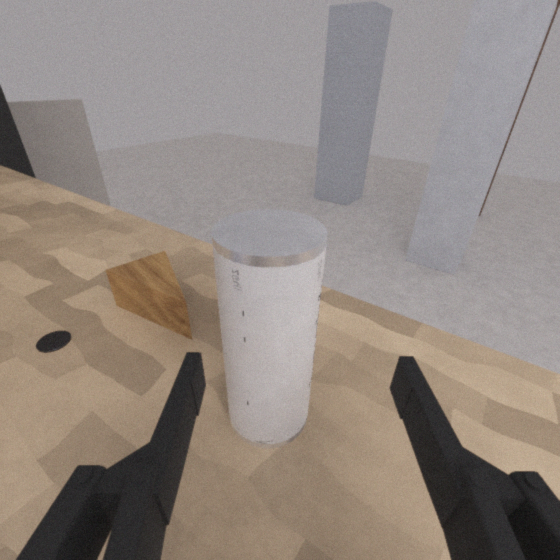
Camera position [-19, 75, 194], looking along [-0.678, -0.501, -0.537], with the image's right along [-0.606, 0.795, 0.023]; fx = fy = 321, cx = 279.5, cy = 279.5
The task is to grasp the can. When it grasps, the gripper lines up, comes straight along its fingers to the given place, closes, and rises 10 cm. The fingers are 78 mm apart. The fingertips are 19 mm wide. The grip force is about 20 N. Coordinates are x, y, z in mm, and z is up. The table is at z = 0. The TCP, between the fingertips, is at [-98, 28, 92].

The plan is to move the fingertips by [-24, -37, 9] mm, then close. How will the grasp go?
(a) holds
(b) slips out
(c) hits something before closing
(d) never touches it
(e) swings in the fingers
a
